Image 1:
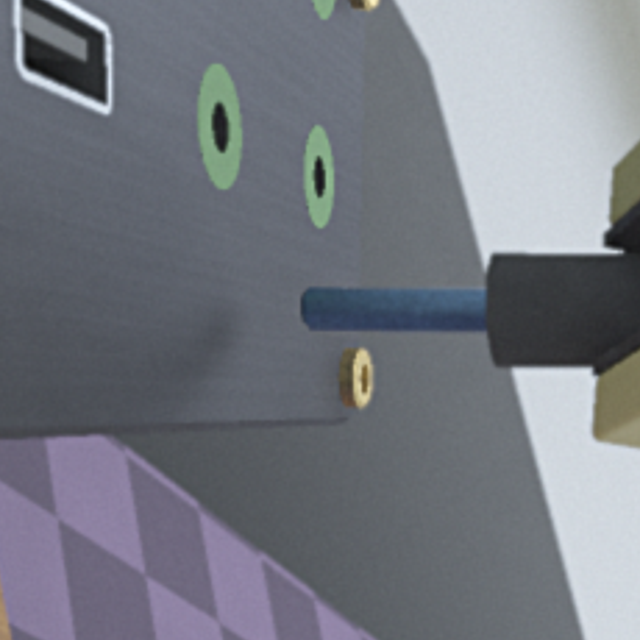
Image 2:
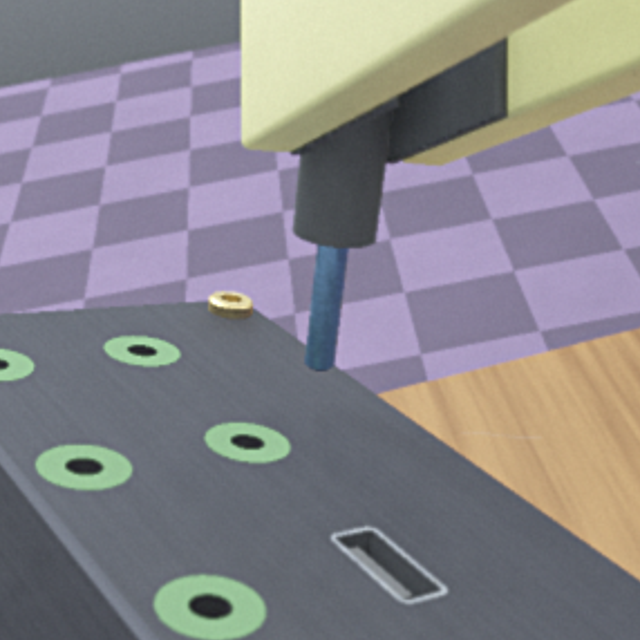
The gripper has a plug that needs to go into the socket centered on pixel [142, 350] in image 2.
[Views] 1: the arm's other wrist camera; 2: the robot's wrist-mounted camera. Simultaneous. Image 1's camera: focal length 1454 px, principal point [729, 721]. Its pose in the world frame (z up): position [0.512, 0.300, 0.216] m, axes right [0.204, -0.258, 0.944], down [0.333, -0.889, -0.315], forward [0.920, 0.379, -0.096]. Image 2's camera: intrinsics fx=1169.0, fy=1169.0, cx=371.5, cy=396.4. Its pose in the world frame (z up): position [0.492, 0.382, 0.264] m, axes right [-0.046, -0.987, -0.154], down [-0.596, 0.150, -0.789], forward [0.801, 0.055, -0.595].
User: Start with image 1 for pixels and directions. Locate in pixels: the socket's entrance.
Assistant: [319, 177]
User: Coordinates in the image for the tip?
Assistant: [304, 309]
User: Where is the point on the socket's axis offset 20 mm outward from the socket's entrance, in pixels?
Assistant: [507, 191]
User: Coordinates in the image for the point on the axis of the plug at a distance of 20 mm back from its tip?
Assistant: [517, 310]
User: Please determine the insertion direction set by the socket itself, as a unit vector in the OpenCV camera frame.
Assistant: [-1.00, -0.08, 0.01]
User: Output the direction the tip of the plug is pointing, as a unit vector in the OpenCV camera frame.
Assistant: [-1.00, -0.02, 0.02]
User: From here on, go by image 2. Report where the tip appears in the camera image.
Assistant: [319, 367]
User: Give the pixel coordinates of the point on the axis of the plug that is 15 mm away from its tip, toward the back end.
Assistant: [331, 257]
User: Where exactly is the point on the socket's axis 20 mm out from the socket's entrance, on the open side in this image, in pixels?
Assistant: [157, 209]
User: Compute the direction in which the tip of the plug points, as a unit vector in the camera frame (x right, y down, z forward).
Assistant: [-0.12, 0.90, 0.43]
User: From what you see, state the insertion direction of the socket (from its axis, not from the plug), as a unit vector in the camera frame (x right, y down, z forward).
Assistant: [-0.17, 0.90, 0.39]
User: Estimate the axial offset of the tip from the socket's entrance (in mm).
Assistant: 5.2
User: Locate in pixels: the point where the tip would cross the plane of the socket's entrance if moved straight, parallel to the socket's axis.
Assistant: [312, 403]
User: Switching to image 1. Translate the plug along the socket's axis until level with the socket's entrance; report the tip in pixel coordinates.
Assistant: [249, 305]
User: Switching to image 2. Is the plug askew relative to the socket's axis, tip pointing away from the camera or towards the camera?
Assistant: Away
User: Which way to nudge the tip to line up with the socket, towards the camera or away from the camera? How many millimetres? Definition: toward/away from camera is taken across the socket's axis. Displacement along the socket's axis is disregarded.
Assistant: 9.7 mm away
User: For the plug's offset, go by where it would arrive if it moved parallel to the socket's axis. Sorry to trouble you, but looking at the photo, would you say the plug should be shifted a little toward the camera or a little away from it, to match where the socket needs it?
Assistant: away
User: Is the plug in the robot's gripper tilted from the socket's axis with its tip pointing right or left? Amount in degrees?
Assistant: 3° right
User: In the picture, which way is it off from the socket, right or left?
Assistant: right
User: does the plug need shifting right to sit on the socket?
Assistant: no
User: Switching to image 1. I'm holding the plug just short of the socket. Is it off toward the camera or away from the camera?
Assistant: It's off toward the camera.
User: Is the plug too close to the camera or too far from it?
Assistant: Too close
